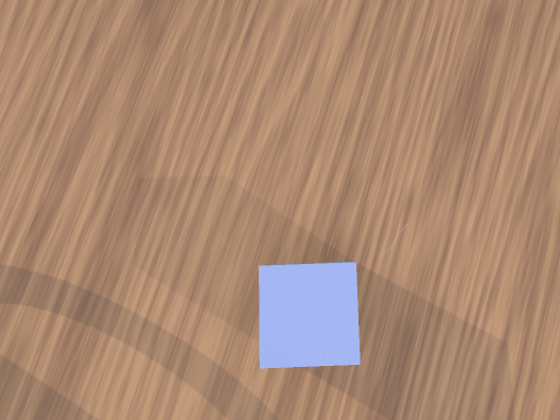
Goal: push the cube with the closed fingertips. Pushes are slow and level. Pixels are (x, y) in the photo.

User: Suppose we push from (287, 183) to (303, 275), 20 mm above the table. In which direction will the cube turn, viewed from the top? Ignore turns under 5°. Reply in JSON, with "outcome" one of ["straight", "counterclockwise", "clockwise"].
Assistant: {"outcome": "straight"}
